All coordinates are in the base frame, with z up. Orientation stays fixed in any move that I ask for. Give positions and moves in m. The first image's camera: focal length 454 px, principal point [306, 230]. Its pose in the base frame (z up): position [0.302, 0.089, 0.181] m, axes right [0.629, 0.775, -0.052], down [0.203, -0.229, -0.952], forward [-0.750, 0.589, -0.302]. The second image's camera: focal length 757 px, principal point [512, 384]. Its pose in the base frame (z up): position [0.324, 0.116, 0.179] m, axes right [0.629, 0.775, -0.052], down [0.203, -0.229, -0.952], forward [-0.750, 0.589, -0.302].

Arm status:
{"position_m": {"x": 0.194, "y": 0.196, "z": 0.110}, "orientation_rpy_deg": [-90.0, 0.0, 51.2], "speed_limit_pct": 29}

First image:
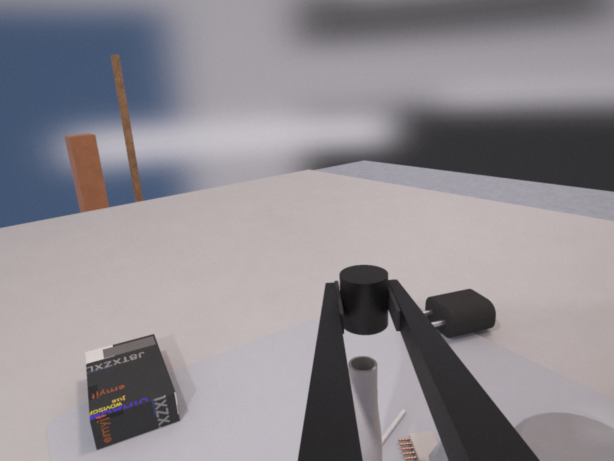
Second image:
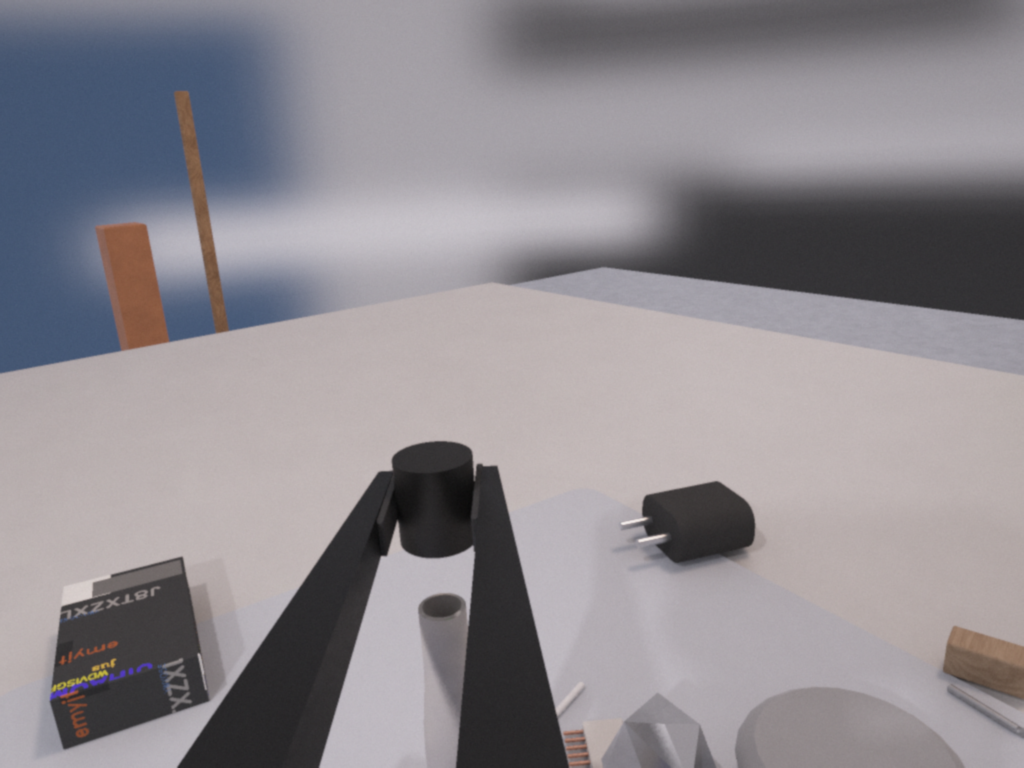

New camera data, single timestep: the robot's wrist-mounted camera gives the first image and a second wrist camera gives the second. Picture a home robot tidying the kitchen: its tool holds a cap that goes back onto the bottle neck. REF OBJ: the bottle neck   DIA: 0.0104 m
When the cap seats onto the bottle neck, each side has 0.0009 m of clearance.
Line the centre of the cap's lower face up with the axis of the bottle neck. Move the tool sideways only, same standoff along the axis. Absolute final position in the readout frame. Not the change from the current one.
{"x": 0.193, "y": 0.195, "z": 0.110}
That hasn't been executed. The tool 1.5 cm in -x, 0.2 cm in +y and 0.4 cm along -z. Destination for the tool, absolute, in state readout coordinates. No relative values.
{"x": 0.179, "y": 0.198, "z": 0.106}
